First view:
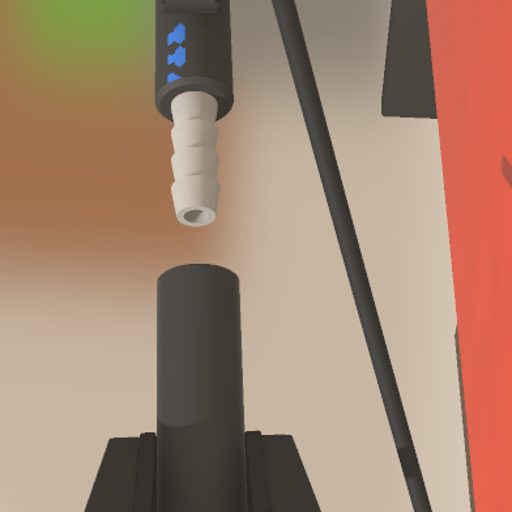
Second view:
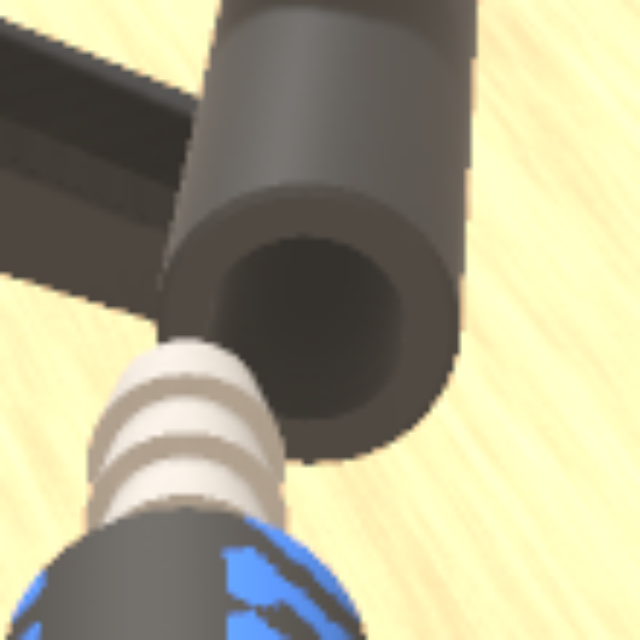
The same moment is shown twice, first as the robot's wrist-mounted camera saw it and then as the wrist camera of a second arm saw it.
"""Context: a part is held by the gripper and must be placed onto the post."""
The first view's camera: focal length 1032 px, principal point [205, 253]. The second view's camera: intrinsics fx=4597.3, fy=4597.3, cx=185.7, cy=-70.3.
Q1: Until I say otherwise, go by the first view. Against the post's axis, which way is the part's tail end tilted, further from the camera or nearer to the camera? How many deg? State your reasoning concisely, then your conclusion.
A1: If it were straight, the part would be seen about 62° from end-on
It's seen about 66° from end-on
Its tail end leans 66 - 62 = 4° further from the camera, so its leading end points nearer to the camera
Answer: 4 degrees further
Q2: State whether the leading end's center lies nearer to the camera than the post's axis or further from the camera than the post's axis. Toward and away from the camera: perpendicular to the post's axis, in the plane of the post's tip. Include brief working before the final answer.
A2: The first view: leading end at [198, 279], post at [196, 216]
The second view: leading end at [307, 329], post at [186, 410]
Let g be the gap along the axis, d the offset away from the first view's camera, and s the offset to the right in the first view
s ≈ 0.1 mm
In the first view it looks 6.9 mm out along the axis: 0.85 g + 0.53 d = 6.9
In the second view it looks 3.6 mm across the axis (right is positive): 1.0 d = 3.6
Solving: g = 5.9 mm, d = 3.6 mm
Answer: Further
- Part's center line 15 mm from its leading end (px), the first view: [200, 412]
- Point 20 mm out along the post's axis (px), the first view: [198, 386]
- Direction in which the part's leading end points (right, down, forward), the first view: [-0.02, -0.90, 0.43]
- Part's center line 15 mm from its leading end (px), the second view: [331, 144]
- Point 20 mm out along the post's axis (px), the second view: [186, 151]
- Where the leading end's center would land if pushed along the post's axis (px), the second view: [312, 413]
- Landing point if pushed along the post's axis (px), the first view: [197, 233]
